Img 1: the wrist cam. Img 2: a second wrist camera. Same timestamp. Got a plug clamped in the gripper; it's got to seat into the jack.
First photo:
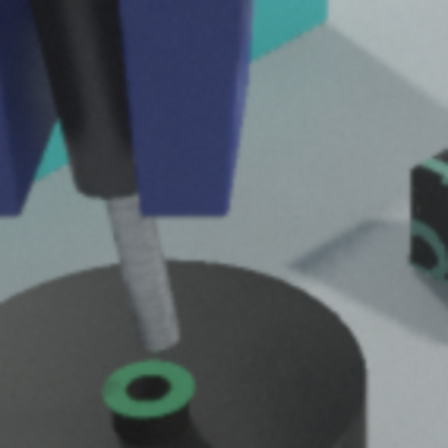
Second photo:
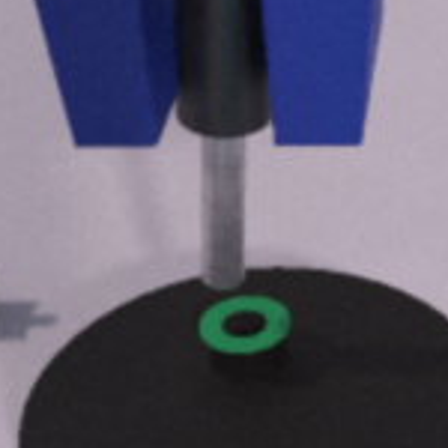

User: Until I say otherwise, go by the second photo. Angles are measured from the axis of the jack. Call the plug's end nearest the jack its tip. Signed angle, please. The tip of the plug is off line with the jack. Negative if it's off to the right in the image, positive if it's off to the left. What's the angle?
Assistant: 6°
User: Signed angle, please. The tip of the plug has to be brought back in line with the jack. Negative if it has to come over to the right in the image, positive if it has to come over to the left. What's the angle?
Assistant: -6°
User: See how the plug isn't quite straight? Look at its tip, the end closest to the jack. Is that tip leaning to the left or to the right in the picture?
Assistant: Left
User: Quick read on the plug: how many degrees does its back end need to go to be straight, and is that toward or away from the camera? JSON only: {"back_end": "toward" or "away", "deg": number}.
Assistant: {"back_end": "away", "deg": 2}
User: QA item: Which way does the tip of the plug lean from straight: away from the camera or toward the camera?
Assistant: The tip leans 2° away from the camera.
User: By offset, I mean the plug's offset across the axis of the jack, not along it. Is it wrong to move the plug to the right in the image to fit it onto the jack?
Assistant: No
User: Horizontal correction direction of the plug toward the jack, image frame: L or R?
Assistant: R
